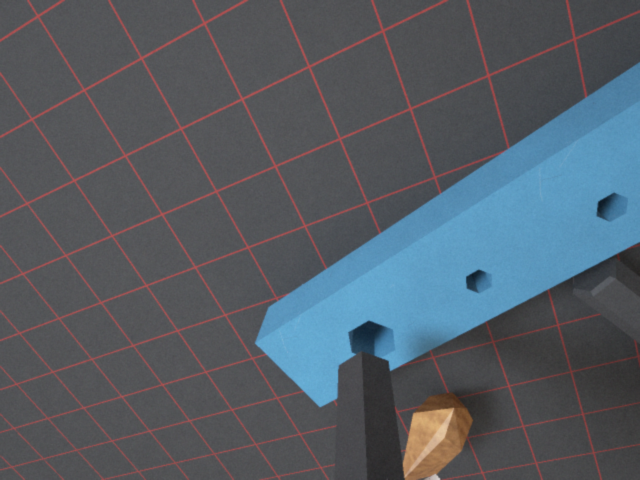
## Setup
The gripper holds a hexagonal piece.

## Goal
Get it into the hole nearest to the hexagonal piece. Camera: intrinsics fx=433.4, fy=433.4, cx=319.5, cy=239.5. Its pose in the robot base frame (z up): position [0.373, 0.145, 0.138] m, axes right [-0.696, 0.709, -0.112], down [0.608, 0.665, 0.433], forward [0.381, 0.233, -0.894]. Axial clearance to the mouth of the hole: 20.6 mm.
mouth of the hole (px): x=371, y=341
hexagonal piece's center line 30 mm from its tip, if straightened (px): x=362, y=467
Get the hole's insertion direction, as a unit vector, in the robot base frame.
[0.00, 0.00, -1.00]
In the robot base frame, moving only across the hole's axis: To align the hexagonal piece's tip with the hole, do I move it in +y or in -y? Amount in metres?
+y, 0.005 m
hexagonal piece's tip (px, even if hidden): x=365, y=372
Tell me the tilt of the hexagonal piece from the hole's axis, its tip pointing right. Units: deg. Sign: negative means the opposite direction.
-3
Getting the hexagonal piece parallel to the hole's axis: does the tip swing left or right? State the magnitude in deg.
right, 3 degrees
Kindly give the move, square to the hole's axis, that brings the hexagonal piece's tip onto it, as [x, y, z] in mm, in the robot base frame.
[2.3, 5.2, 0.0]
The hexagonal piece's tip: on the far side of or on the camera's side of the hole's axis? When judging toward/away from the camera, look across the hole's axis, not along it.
camera's side
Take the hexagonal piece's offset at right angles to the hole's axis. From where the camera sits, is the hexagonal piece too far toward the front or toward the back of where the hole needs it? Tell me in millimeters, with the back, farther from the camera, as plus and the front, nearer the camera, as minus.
-5 mm
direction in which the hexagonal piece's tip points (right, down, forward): [0.06, -0.37, 0.93]
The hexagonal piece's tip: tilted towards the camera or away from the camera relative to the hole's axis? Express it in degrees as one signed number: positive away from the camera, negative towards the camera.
4
